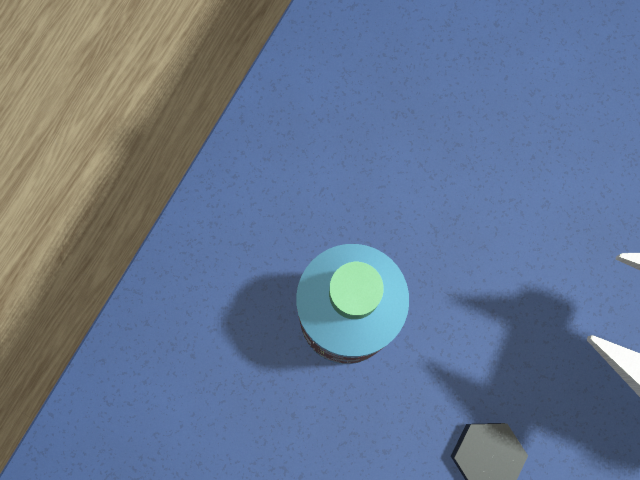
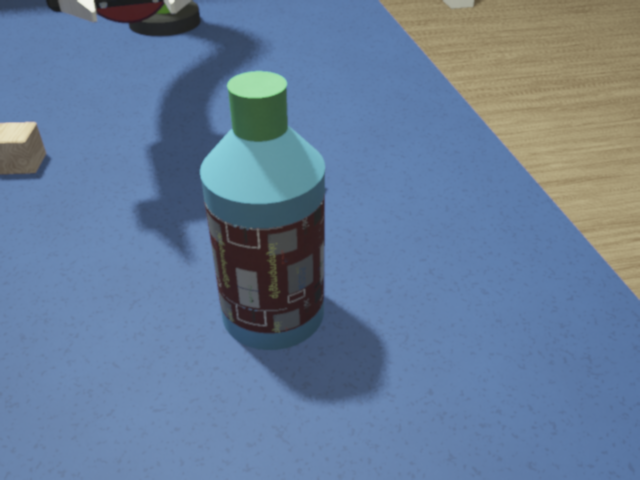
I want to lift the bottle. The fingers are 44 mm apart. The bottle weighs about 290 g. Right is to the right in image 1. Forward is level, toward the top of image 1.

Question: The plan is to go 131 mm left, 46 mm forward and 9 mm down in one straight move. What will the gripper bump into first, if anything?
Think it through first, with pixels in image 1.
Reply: Path of the gripper's tip: (603, 296) to (350, 213)
Height above the table: 155 mm to 146 mm
After 119 mm, a finger hits the bottle at (374, 270).
Answer: The bottle
